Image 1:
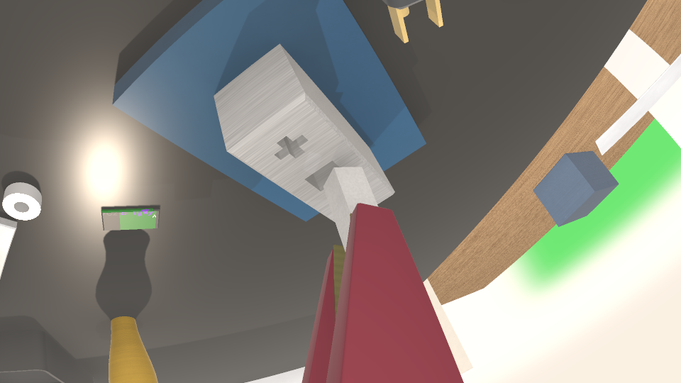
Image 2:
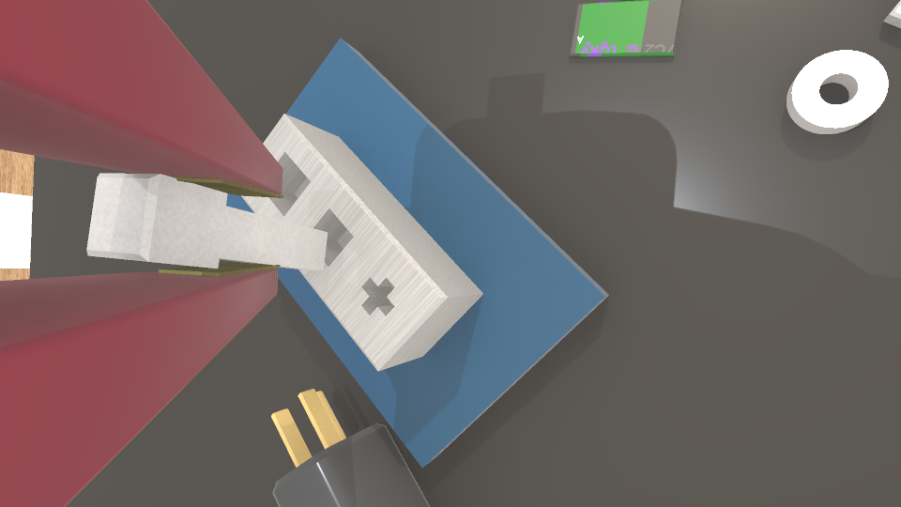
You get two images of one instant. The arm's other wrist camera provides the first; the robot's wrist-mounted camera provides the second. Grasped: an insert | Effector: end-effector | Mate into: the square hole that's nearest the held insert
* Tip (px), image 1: (342, 177)
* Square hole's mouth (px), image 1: (326, 176)
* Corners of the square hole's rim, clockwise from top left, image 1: (304, 179), (332, 160), (347, 174), (320, 191)
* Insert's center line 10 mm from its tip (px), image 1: (351, 202)
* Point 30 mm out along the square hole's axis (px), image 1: (361, 252)
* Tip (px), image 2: (309, 250)
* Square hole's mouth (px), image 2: (328, 237)
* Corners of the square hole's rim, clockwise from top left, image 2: (329, 208), (353, 236), (328, 267), (305, 238)
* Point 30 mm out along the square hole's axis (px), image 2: (241, 227)
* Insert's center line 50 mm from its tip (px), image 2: (131, 217)
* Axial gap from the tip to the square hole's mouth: 3.8 mm
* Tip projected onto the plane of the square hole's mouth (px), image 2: (318, 251)
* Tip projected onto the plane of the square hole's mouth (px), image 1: (338, 168)
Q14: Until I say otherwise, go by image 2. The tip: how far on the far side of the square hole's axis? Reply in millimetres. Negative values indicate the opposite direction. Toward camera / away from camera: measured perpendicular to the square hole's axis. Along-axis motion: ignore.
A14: 3.0
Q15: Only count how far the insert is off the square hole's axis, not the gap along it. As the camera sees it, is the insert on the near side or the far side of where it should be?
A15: the far side
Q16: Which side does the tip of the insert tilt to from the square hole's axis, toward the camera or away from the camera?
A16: Away
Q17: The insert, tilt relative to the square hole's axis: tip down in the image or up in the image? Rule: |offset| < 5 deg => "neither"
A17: neither
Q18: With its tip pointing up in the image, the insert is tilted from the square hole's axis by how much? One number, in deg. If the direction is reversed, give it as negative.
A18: -4
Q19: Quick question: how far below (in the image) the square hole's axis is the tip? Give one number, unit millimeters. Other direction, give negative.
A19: 3.9
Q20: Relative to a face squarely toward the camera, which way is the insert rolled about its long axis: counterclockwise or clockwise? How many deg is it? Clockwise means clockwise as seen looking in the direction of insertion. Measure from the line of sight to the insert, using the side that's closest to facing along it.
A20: Counterclockwise, 5 deg
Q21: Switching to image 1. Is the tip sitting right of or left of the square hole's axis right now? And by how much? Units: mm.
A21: Right, 4.8 mm
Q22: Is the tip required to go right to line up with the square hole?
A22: No
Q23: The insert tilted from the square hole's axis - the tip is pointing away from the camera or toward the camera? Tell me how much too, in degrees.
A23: Toward, 1 deg
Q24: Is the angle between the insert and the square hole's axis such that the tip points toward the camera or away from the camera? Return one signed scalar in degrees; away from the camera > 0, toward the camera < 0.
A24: -1
